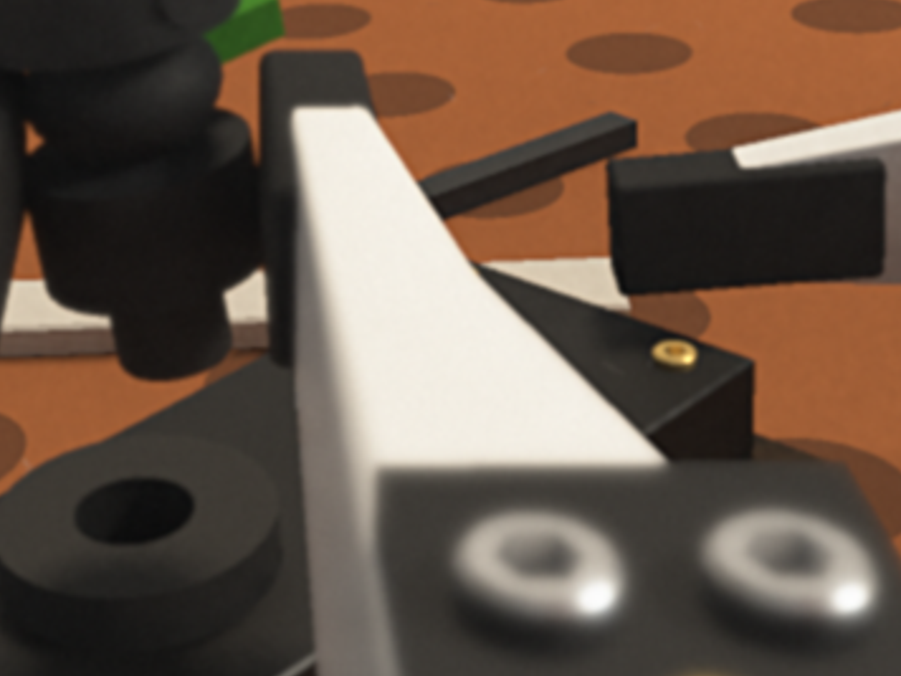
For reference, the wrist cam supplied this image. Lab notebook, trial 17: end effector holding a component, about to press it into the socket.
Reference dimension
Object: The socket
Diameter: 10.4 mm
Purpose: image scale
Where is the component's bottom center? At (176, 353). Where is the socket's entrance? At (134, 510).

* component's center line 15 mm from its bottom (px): (140, 177)
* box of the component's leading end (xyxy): [121, 326, 231, 382]
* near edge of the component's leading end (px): (180, 380)
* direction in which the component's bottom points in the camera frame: [0.17, 0.92, 0.35]
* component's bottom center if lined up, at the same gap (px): (111, 320)
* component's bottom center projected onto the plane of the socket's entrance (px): (197, 550)
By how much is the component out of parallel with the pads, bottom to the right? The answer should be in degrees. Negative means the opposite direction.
10
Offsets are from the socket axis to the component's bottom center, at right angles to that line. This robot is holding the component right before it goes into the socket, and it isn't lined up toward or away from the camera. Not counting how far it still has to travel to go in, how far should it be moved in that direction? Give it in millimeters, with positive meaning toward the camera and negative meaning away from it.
-7 mm
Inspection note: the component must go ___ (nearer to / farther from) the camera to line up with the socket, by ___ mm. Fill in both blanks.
Farther from, 7 mm
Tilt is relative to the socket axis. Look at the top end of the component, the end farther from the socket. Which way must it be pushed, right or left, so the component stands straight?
Right
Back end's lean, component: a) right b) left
b
